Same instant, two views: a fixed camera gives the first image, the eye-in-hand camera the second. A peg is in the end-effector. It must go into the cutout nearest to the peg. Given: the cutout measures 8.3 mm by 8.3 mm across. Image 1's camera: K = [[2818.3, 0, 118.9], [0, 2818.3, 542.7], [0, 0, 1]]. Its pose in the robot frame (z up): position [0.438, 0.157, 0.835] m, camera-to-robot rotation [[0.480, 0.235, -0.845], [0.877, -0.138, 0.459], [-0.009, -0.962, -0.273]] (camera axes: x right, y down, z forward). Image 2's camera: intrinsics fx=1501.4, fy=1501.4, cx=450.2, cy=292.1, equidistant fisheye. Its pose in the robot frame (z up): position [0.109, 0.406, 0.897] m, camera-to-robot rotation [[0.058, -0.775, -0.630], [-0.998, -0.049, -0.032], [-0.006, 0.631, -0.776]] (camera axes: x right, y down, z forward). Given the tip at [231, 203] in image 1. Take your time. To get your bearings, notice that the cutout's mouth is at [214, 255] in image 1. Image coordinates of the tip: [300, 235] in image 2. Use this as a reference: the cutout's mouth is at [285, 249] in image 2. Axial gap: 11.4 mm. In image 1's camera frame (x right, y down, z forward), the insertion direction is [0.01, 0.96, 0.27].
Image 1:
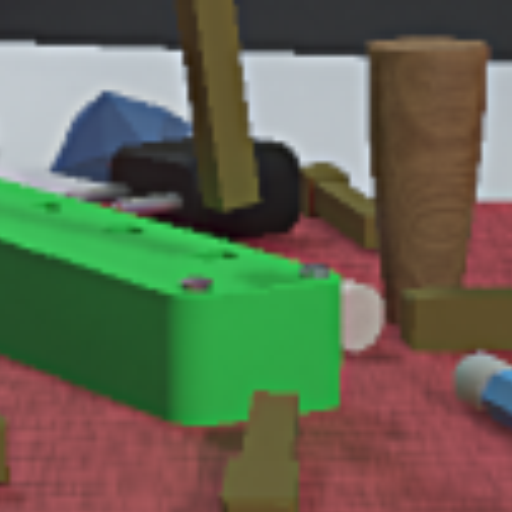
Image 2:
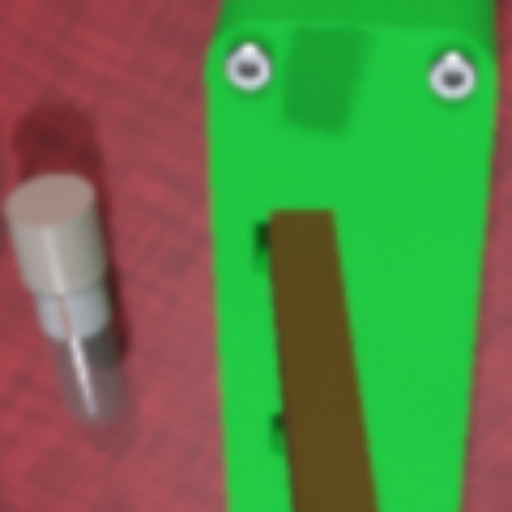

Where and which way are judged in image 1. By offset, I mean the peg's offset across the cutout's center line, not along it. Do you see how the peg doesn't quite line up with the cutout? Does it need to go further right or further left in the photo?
It needs to go further left.

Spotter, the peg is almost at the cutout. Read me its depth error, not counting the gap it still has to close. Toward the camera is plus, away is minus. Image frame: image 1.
+11.0 mm

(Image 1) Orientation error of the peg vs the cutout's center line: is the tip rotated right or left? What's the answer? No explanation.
Right

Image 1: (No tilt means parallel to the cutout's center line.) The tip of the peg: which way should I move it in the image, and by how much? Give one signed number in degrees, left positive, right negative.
8°

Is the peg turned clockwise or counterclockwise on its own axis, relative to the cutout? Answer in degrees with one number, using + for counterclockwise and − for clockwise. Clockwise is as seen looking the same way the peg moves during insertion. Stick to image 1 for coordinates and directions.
-2

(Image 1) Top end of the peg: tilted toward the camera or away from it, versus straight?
Toward

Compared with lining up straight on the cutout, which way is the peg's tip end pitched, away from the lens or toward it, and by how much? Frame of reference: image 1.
Away from the lens, 4°
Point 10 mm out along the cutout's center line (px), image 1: [214, 201]
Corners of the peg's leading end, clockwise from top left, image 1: [203, 205], [239, 195], [260, 201], [223, 211]
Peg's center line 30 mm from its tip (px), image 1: [209, 39]
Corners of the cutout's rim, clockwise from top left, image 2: [253, 222], [317, 225], [317, 276], [254, 273]
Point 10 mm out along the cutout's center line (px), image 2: [278, 298]
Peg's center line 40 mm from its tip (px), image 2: [329, 478]
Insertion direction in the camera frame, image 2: [0.01, -0.63, 0.78]
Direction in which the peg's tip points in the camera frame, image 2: [-0.15, -0.63, 0.76]
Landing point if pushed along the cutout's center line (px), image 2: [308, 180]
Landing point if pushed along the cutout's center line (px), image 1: [231, 265]
